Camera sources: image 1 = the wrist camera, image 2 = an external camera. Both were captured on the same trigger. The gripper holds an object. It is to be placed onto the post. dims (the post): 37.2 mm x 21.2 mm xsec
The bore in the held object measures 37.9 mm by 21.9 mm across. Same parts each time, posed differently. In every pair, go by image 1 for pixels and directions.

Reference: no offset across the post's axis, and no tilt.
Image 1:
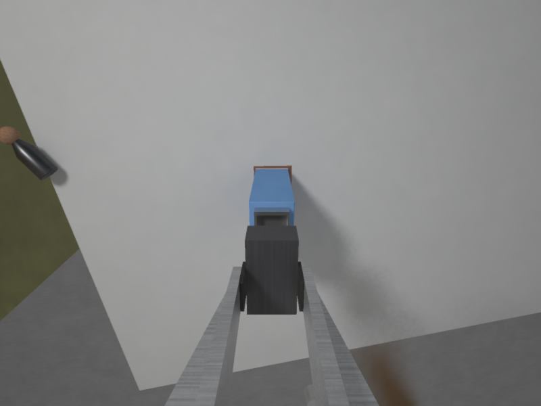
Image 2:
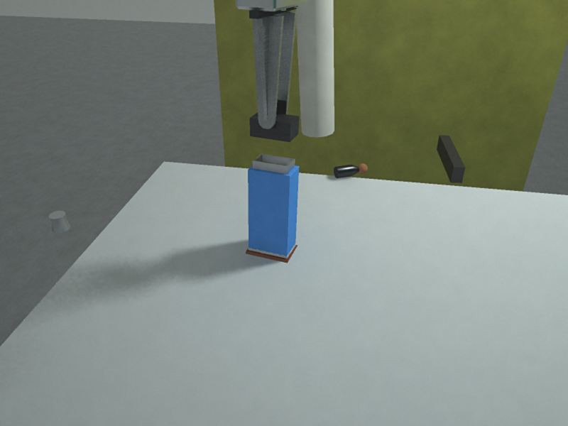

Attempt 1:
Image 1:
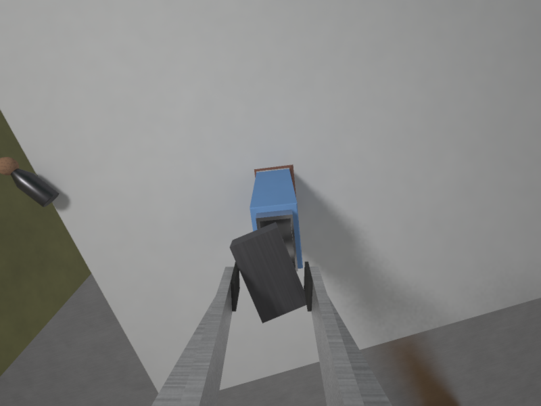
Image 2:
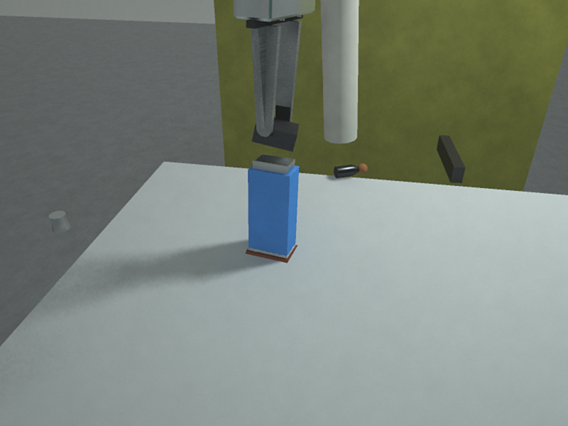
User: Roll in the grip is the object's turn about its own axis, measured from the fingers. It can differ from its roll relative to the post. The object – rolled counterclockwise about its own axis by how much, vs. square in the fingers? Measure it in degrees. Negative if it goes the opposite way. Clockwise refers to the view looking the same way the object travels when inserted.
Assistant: 22

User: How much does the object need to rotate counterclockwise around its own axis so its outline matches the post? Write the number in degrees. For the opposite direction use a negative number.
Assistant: -16

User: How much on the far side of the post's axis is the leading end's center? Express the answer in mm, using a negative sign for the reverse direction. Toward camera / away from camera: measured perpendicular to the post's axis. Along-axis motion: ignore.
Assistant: 3.2

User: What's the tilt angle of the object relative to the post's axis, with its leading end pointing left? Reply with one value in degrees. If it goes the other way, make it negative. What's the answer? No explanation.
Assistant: 3

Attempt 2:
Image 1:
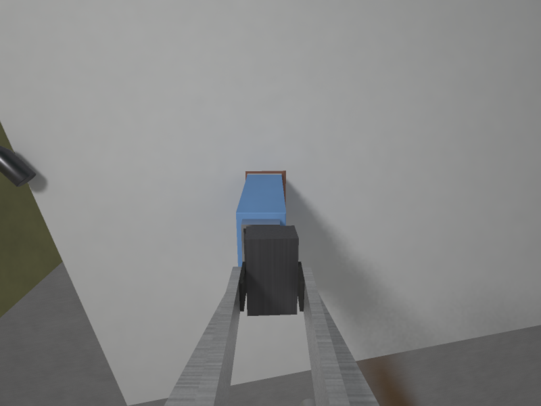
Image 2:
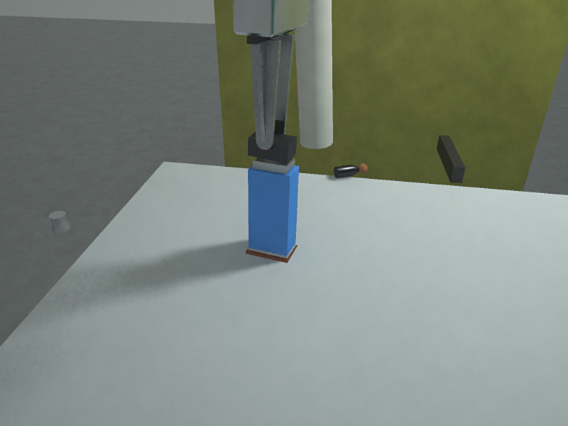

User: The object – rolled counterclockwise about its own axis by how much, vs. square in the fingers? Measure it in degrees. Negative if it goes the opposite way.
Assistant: 0

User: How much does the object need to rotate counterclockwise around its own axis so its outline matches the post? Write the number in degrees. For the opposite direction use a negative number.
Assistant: 0

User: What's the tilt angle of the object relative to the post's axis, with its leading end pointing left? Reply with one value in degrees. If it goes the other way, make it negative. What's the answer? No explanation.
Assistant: 3
